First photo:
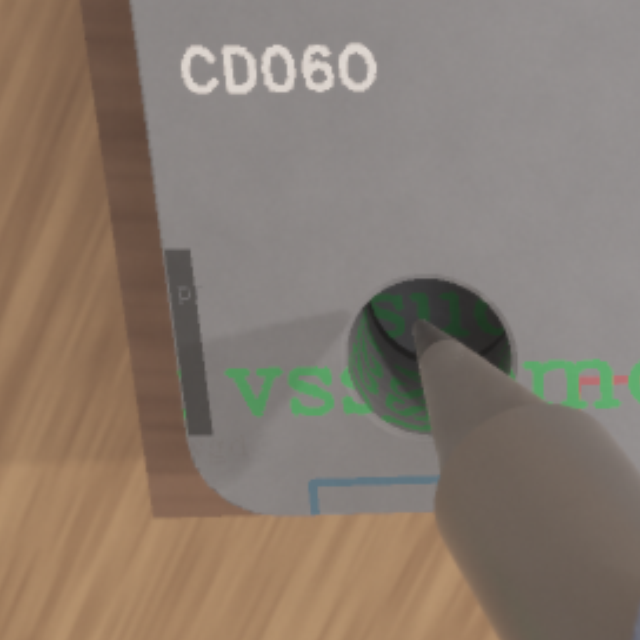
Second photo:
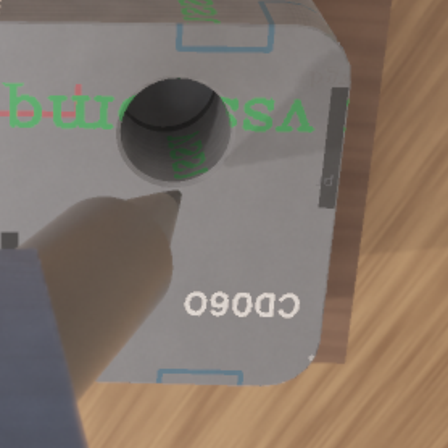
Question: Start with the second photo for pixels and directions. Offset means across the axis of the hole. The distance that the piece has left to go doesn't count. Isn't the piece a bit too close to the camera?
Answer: No
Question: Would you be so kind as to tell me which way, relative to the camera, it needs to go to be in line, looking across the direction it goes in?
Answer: Toward the camera
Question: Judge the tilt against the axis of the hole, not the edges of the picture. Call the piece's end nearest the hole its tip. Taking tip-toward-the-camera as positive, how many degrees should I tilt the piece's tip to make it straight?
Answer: 12 degrees
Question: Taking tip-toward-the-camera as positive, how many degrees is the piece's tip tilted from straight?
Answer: -12 degrees
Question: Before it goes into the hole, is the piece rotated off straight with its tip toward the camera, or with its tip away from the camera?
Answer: It's rotated with its tip away from the camera.
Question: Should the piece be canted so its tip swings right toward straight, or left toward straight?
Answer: Left
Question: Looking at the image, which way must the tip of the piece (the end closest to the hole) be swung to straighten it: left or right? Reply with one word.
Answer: left
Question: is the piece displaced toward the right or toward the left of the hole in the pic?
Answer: toward the left
